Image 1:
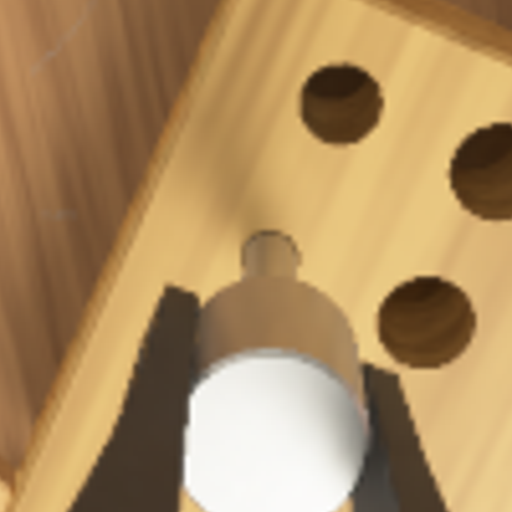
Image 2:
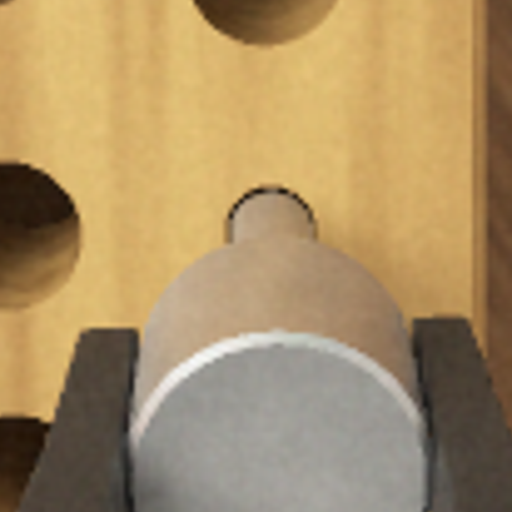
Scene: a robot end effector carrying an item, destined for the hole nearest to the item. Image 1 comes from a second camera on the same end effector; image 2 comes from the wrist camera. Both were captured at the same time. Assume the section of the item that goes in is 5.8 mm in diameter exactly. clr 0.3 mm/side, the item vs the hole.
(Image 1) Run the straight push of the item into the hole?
Yes. It's lined up and straight, so push it straight in.
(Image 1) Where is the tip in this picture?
(269, 258)
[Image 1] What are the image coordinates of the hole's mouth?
(269, 258)
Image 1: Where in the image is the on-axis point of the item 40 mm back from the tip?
(269, 415)
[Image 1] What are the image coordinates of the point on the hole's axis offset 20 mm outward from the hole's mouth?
(269, 326)
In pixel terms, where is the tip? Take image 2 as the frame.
(271, 231)
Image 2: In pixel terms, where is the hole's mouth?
(270, 230)
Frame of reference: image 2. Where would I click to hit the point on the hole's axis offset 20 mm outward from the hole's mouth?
(273, 321)
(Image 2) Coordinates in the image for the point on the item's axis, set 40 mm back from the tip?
(278, 442)
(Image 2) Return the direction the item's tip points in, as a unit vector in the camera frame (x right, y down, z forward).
[-0.02, -0.19, 0.98]
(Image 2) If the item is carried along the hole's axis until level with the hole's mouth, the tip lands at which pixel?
(271, 231)
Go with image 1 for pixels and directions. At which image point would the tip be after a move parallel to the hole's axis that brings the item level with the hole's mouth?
(269, 257)
